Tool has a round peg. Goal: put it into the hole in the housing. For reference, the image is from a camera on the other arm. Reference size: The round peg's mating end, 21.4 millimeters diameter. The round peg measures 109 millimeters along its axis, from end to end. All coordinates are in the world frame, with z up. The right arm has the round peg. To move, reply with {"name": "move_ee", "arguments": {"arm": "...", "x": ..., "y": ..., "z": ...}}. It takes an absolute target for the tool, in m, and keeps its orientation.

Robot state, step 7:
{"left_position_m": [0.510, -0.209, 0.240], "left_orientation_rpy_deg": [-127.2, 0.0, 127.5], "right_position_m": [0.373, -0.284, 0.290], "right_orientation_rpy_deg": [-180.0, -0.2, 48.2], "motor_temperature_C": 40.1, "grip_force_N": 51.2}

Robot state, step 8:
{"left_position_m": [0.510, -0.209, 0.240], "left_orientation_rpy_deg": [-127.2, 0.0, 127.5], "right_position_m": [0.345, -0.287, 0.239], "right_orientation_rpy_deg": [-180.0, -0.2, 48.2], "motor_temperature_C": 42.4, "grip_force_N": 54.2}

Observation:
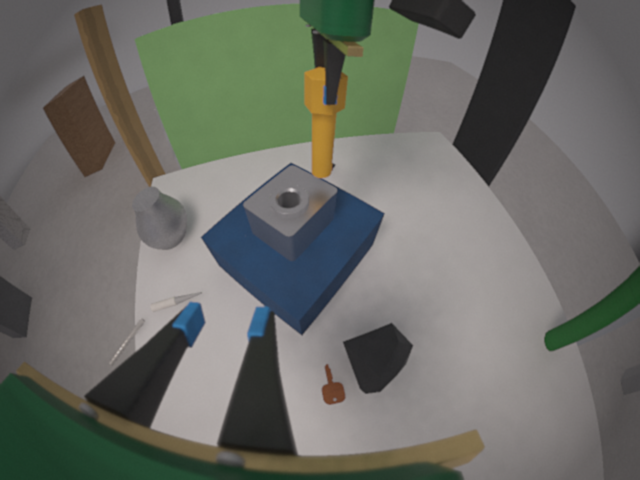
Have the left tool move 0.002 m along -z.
{"name": "move_ee", "arguments": {"arm": "left", "x": 0.510, "y": -0.209, "z": 0.238}}
